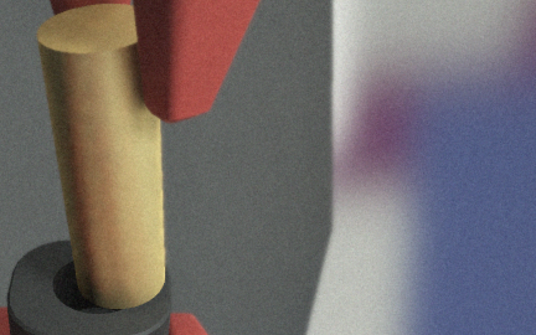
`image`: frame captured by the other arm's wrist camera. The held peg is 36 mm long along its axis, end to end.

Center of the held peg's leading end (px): [120, 277]
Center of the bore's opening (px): [97, 283]
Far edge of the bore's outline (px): [98, 256]
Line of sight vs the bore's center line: 50 degrees
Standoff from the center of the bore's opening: 0.9 mm
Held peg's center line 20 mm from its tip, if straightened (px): [126, 154]
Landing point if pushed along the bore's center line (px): [120, 282]

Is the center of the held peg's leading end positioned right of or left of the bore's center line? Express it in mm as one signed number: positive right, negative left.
3.4

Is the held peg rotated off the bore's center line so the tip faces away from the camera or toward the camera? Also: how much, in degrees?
3 degrees away

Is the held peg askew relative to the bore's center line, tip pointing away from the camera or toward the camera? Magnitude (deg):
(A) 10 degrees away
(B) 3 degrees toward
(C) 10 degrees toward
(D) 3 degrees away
D

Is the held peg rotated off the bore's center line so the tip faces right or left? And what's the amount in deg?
6 degrees right

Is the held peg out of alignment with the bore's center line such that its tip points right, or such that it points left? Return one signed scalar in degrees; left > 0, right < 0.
-6
